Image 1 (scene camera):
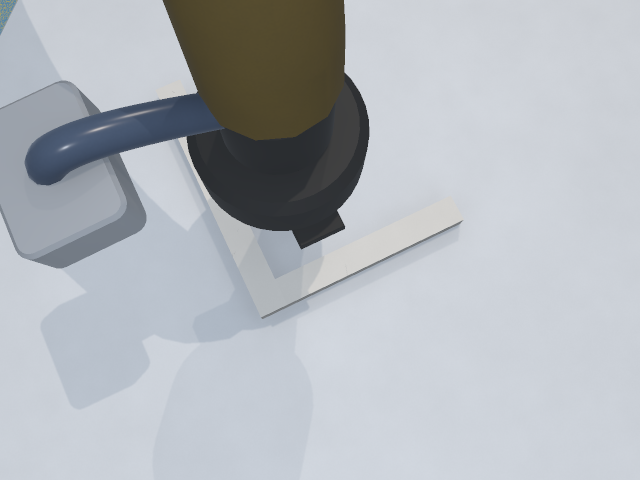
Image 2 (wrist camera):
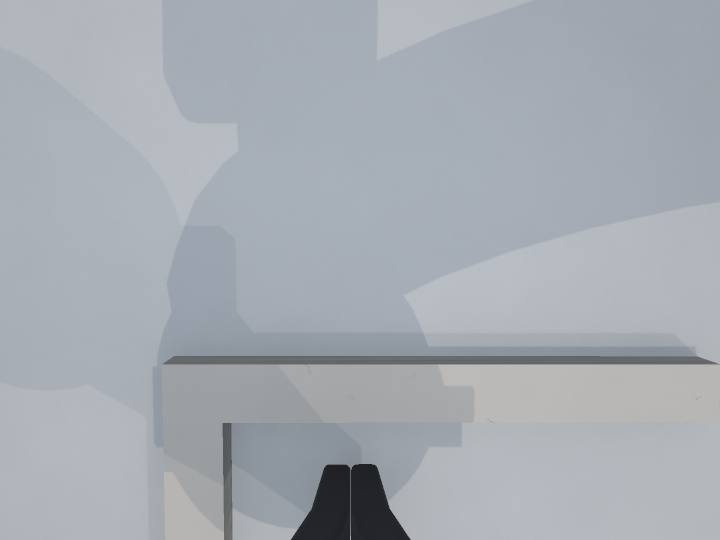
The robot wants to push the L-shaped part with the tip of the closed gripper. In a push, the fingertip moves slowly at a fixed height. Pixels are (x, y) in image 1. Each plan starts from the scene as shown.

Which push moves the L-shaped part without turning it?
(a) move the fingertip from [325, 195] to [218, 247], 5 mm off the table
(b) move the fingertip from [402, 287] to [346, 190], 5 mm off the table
(a)
